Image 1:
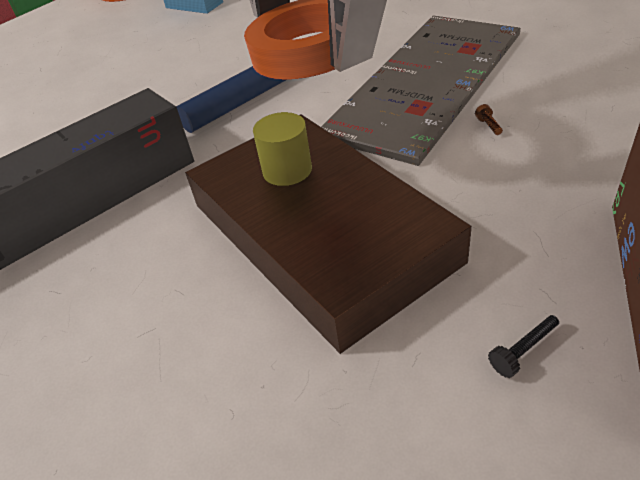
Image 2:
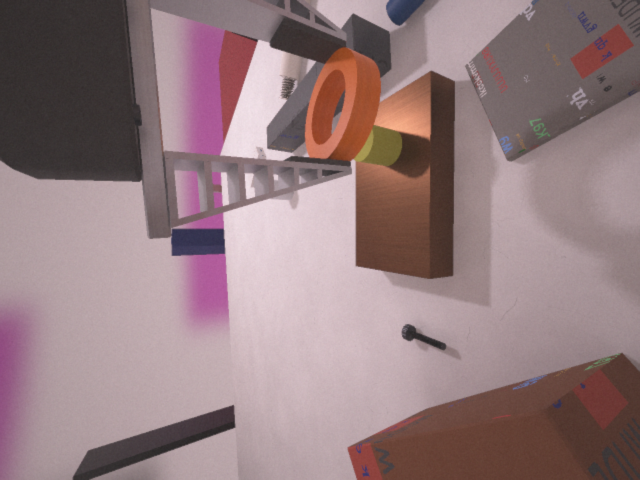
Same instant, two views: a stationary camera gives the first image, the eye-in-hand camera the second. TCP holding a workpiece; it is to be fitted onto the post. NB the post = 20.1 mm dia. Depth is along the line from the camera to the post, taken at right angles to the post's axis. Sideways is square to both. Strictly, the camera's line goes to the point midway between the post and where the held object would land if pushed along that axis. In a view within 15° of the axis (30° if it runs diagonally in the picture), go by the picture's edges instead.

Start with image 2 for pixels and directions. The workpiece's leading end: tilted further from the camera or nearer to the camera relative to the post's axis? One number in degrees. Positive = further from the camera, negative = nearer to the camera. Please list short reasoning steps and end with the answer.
If it were straight, the workpiece would be seen about 58° from end-on
It's seen about 62° from end-on
Its back end leans 62 - 58 = 4° further from the camera, so its leading end points nearer to the camera
Final answer: -4

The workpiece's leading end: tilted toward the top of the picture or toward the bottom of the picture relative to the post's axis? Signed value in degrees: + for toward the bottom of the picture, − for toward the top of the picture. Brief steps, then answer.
Leading end at [348, 115]
10 mm back along its center line: [328, 109]
If it were straight, that would be at [328, 110]
The difference has a component of 1.4 px toward the top of the picture
At about 2.66 px/mm, that's 1.4 / 2.66 = 0.5 mm
Its back end leans asin(0.5 / 10) = 3° that way, so its leading end points toward the bottom of the picture
Final answer: 3

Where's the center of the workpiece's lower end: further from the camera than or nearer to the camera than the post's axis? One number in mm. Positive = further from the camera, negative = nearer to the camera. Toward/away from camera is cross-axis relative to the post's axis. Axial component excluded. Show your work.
Image 2: leading end at [348, 115], post at [360, 142]
Image 1: leading end at [310, 49], post at [278, 126]
Let g be the gap along the axis, d the offset away from image 2's camera, and s the offset downward in image 2
s ≈ -10.2 mm
In image 2 it looks 8.0 mm out along the axis: 0.81 g + 0.59 d + 0.02 s = 8.0
In image 1 it looks 16.6 mm across the axis (right is positive): -1.0 d + 0.04 s = 16.6
Solving: g = 22.5 mm, d = -17.0 mm
Final answer: -17.0
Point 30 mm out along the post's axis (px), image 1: [264, 52]
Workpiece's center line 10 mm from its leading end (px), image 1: [304, 22]
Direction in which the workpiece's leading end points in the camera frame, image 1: [0.20, 0.72, 0.66]
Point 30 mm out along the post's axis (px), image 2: [312, 132]
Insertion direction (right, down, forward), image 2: [0.87, -0.01, 0.50]
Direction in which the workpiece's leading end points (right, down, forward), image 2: [0.89, 0.07, 0.45]
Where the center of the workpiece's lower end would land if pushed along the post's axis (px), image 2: [387, 126]
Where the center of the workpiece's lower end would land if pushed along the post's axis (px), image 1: [317, 104]
